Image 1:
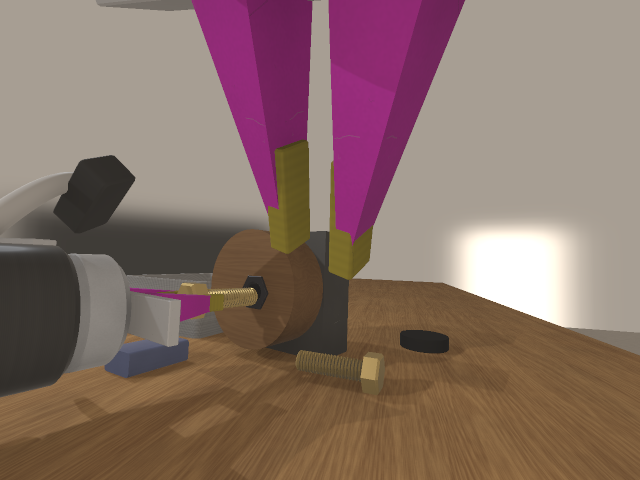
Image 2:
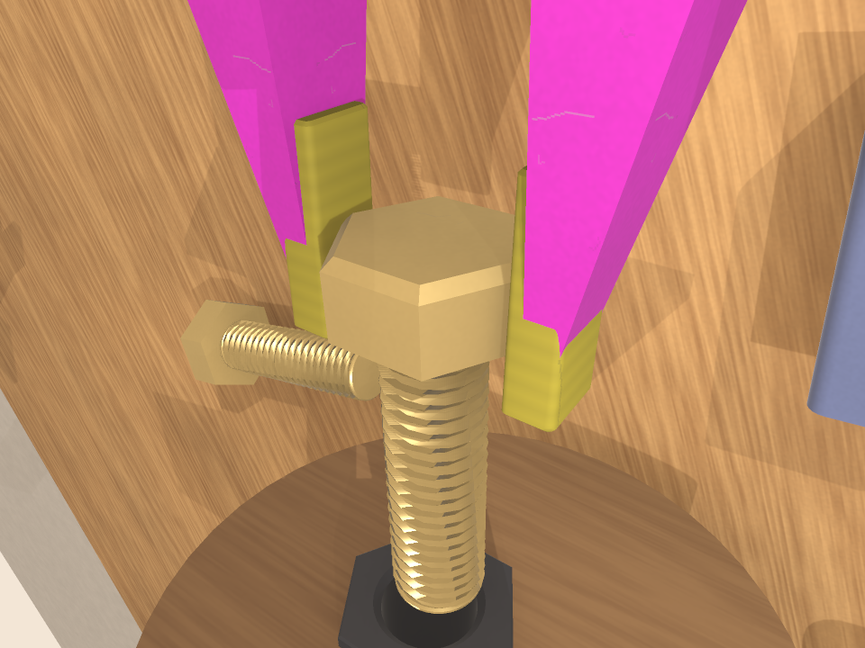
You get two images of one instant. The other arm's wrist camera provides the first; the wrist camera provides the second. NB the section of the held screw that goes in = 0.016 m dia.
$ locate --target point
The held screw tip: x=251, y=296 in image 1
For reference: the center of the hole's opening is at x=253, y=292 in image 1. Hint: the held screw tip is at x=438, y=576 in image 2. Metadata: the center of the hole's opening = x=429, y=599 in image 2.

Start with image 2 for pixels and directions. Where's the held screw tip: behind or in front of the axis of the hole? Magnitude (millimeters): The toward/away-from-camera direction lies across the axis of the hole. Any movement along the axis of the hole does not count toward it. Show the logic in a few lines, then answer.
Image 2: tip at x=438, y=576, hole at x=429, y=599
Image 1: tip at x=251, y=296, hole at x=253, y=292
Let g be the gap along the axis, d the offset away from image 2's camera, and s the offset to the right in image 2
s ≈ 1.6 mm
In image 2 it looks 3.8 mm out along the axis: 0.59 g + 0.81 d - 0.01 s = 3.8
In image 1 it looks 1.5 mm out along the axis: 0.73 g - 0.31 d + 0.61 s = 1.5
Solving: g = 2.1 mm, d = 3.2 mm
Final answer: behind, 3.2 mm
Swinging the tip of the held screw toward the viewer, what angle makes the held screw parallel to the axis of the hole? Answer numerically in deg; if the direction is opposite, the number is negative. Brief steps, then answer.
If it were straight, the held screw would be seen about 38° from end-on
It's seen about 37° from end-on
Its back end leans 38 - 37 = 1° toward the viewer, so its tip points away from the viewer
Final answer: 1
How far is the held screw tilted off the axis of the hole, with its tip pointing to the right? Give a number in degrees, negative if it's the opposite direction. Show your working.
Tip at x=438, y=576
50 mm back along its center line: x=432, y=339
If it were straight, that would be at x=440, y=337
The difference has a component of 7.8 px to the left
At about 7.34 px/mm, that's 7.8 / 7.34 = 1.1 mm
Its back end leans asin(1.1 / 50) = 1° that way, so its tip points to the right
Final answer: 1
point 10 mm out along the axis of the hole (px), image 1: x=244, y=292
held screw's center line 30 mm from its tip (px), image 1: x=224, y=298
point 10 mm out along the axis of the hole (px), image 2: x=429, y=560
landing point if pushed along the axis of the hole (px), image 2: x=438, y=583
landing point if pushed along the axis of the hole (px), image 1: x=253, y=296
